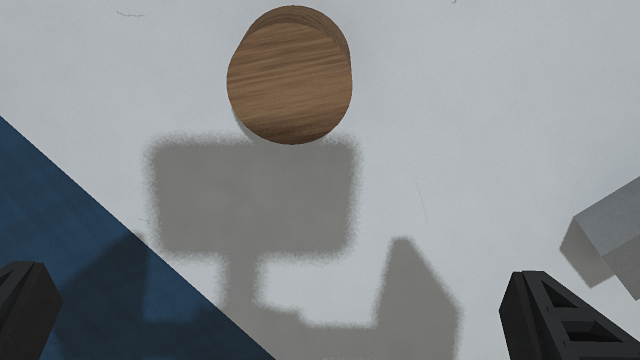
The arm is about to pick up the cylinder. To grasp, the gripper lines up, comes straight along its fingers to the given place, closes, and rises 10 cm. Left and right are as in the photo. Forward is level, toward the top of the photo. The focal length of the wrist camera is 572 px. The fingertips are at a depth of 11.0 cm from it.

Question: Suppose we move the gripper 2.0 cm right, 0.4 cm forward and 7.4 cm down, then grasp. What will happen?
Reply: A finger catches its edge, and pushes it aside.
